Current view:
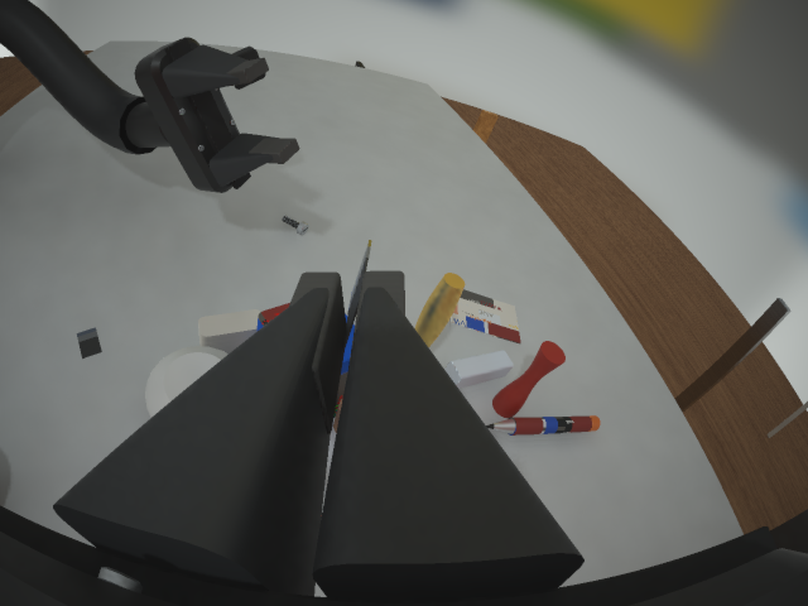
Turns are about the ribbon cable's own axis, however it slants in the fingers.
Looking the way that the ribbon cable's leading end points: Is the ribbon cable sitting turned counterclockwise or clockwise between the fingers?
clockwise
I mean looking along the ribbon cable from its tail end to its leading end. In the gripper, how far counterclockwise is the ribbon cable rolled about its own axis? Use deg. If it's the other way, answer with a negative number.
-20
